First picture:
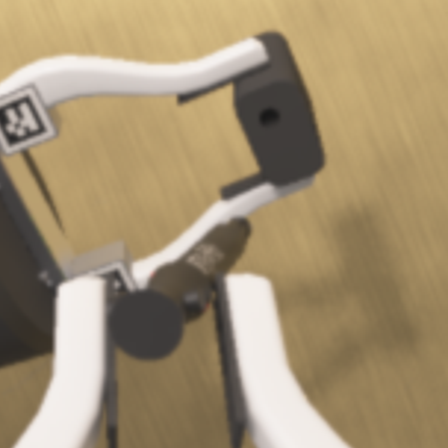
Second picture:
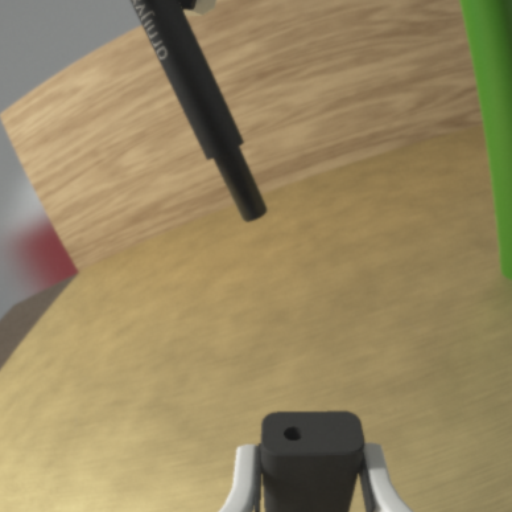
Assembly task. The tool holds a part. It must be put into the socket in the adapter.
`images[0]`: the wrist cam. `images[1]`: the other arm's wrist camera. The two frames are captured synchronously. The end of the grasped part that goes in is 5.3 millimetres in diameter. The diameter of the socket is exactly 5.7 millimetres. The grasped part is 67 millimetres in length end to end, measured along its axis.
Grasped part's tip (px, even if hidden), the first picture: (239, 228)
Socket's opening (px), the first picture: (269, 118)
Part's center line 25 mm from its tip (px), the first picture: (214, 255)
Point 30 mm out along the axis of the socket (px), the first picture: (276, 168)
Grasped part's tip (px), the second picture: (255, 215)
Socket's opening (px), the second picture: (293, 433)
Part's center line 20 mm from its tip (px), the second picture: (211, 120)
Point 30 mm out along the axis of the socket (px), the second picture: (295, 352)
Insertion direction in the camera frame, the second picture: [0.00, 0.87, 0.49]
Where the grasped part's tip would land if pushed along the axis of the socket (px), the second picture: (263, 450)
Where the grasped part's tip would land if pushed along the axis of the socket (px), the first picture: (234, 99)
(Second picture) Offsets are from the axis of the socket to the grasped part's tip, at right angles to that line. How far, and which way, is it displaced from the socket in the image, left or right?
8.5 mm left
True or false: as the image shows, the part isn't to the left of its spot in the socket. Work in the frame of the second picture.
False
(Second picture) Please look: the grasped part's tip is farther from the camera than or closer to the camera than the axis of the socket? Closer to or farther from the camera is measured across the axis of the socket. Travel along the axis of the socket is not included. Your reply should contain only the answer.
Closer
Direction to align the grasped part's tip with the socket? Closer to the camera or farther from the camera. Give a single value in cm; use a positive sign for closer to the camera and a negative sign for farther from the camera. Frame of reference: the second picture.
-0.66
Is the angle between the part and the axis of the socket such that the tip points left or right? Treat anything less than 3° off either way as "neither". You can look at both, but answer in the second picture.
Right
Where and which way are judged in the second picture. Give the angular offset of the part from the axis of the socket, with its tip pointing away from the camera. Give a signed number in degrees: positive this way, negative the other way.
3
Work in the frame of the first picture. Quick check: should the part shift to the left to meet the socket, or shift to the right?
It should shift to the right.
